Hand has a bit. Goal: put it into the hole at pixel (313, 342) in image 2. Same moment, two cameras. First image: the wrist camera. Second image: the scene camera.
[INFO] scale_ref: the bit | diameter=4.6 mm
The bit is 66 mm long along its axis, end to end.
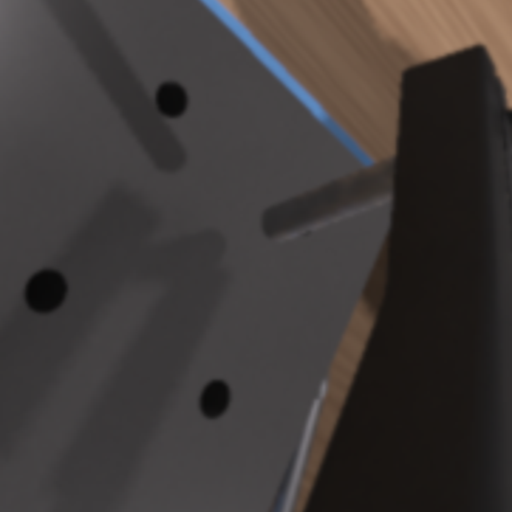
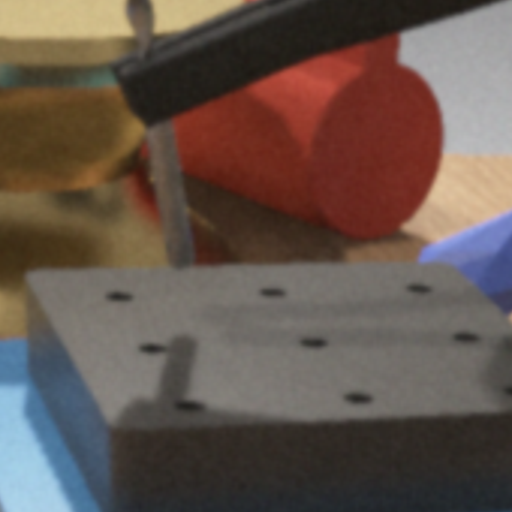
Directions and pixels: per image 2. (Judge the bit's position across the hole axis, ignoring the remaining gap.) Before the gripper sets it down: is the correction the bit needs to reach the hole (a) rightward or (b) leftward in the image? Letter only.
a
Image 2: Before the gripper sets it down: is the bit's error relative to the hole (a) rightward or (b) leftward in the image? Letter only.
b
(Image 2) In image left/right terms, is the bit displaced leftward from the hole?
Yes
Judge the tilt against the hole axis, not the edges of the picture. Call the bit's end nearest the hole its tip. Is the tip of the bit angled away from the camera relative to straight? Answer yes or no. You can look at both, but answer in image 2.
yes
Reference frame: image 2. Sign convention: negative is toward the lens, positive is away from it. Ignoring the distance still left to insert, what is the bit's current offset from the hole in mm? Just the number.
11
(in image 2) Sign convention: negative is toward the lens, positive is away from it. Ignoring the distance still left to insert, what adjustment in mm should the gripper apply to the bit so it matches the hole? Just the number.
-11
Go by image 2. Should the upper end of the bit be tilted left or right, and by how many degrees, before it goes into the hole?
Right, 8.6 degrees
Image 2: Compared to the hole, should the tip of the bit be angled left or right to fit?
Left.
